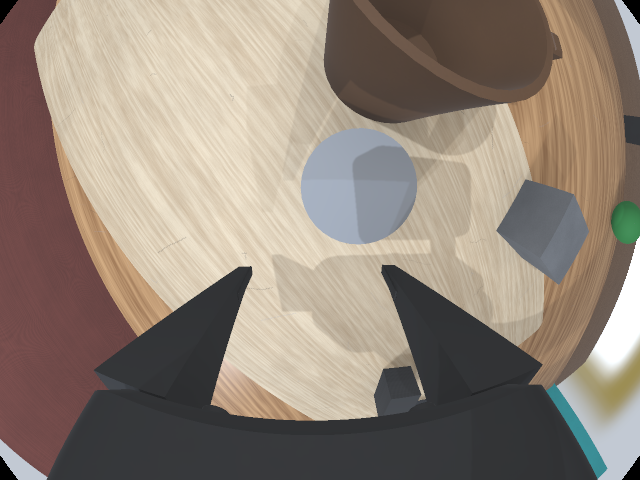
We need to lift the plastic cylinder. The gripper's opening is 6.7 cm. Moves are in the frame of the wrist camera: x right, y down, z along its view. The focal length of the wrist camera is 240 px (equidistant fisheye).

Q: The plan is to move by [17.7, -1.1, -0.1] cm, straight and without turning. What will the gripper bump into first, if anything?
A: The cube
